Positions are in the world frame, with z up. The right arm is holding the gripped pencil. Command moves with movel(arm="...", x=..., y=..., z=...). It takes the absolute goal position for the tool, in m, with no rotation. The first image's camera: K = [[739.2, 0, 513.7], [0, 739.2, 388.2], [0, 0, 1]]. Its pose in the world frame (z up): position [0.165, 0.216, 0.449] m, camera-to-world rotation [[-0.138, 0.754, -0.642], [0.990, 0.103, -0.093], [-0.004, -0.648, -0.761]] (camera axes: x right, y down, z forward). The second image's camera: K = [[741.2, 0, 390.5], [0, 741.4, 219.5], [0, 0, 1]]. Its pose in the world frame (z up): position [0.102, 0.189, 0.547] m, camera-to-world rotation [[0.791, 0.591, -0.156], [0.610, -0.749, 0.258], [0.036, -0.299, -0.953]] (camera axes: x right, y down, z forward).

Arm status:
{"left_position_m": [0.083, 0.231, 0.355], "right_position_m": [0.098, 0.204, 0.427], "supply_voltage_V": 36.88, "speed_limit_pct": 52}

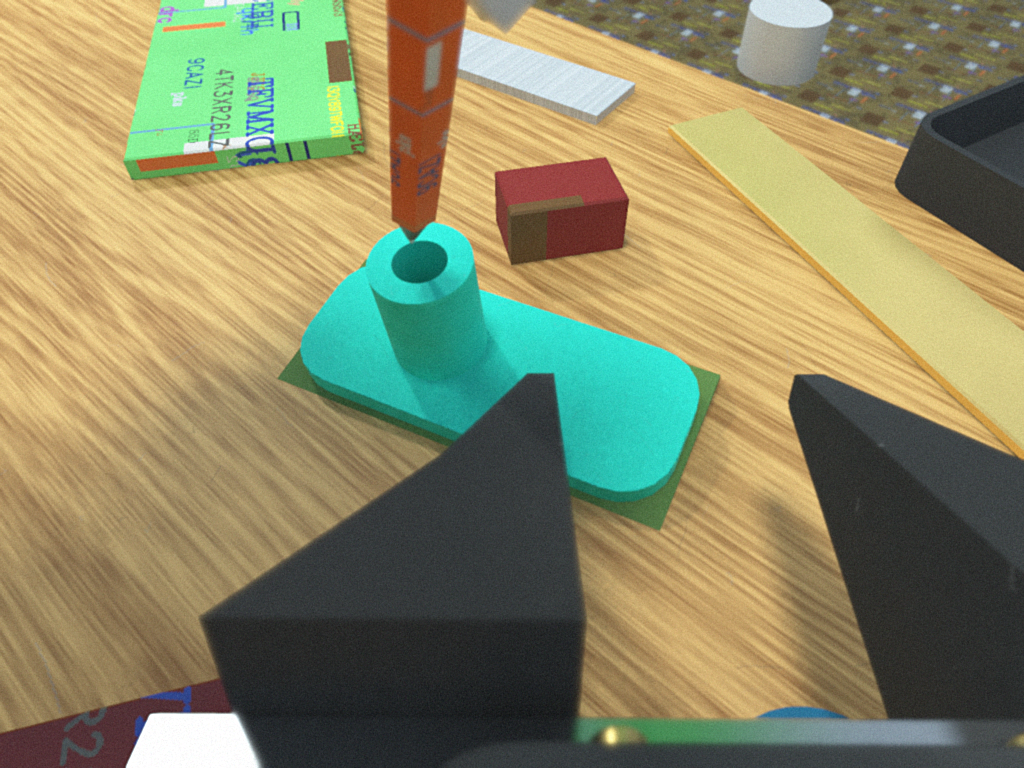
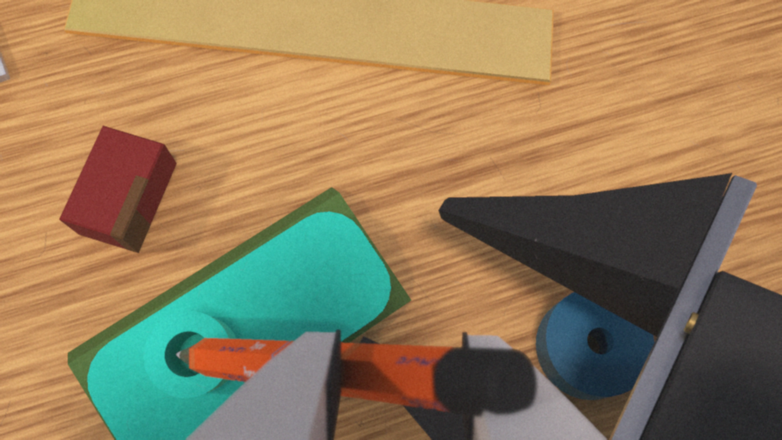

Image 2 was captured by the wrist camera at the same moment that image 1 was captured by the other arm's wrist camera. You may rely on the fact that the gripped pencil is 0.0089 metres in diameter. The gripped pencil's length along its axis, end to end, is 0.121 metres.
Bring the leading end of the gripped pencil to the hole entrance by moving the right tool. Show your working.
Now at [0.098, 0.204, 0.427]
Move by [0.001, 0.001, -0.005]
x: 0.098 + 0.001 = 0.099
y: 0.204 + 0.001 = 0.205
z: 0.427 - 0.005 = 0.422
Answer: movel(arm="right", x=0.099, y=0.205, z=0.422)
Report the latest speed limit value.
52%
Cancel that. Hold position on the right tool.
movel(arm="right", x=0.098, y=0.204, z=0.427)
